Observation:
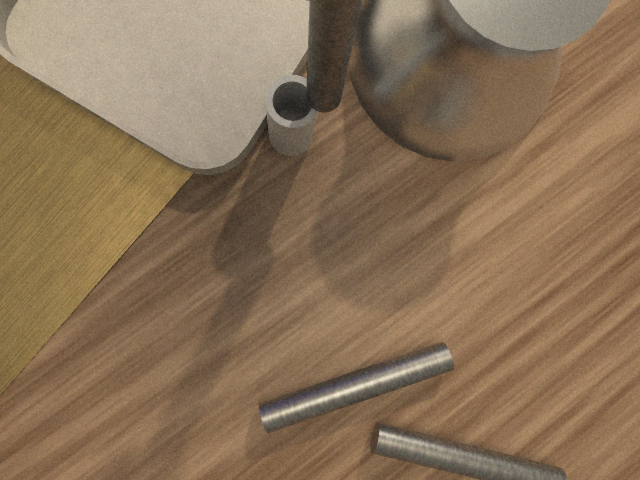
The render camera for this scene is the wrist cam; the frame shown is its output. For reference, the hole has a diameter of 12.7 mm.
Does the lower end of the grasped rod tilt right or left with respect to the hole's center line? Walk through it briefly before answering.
Lower end at (323, 95)
30 mm back along its center line: (329, 48)
If it were straight, that would be at (333, 54)
The difference has a component of 4.5 px left
At about 3.94 px/mm, that's 4.5 / 3.94 = 1.1 mm
Its top leans asin(1.1 / 30) = 2° that way, so its lower end points right
Final answer: right

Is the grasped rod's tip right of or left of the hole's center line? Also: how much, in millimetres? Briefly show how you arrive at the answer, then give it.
Lower end at (323, 95), hole at (292, 101)
Gap along the axis ≈ 1.7 mm
Pushed straight in, it lands at (323, 97)
Its miss has a component of 29.9 px right
Scale that way ≈ 3.17 px/mm
Offset = 29.9 / 3.17 = 9.4 mm
Final answer: 9.4 mm right

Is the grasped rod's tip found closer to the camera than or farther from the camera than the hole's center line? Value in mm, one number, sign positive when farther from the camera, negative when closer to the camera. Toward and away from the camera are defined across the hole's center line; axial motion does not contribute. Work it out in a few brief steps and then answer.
Lower end at (323, 95), hole at (292, 101)
Gap along the axis ≈ 1.7 mm
Pushed straight in, it lands at (323, 97)
Its miss has a component of 8.8 px farther from the camera
Scale that way ≈ 3.09 px/mm
Offset = 8.8 / 3.09 = 2.8 mm
Final answer: 2.8

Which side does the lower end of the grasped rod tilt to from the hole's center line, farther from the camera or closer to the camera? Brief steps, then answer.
If it were straight, the grasped rod would be seen about 20° from end-on
It's seen about 23° from end-on
Its top leans 23 - 20 = 3° farther from the camera, so its lower end points closer to the camera
Final answer: closer

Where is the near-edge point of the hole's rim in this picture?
(289, 120)

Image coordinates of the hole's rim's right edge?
(312, 104)

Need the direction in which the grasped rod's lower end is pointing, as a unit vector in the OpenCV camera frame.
[-0.04, 0.11, 0.99]

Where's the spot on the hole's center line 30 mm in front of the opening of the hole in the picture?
(294, 61)

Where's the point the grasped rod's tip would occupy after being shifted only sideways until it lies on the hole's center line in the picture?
(292, 99)

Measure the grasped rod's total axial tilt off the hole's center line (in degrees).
3
